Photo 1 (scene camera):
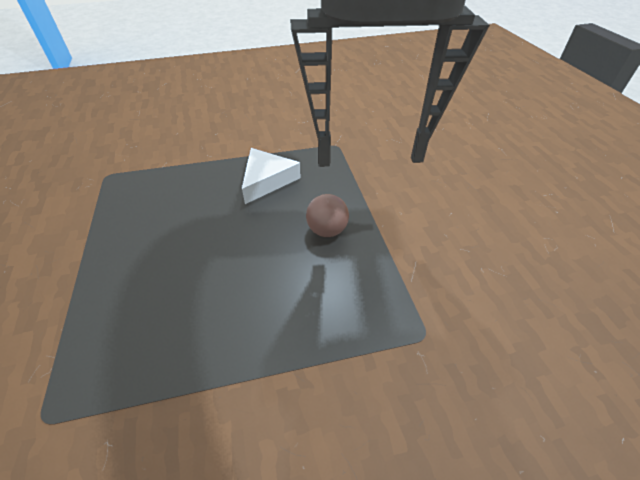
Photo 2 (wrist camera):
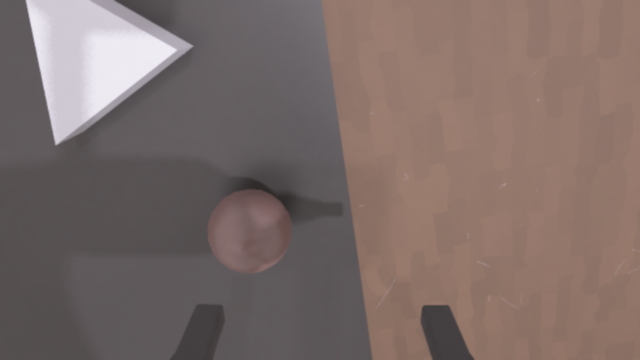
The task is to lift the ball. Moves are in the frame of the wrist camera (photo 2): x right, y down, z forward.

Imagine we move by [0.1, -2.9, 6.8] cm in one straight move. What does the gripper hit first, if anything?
The ball

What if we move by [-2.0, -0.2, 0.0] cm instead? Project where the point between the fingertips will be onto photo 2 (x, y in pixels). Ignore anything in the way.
[265, 308]

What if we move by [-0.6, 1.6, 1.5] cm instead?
[306, 342]
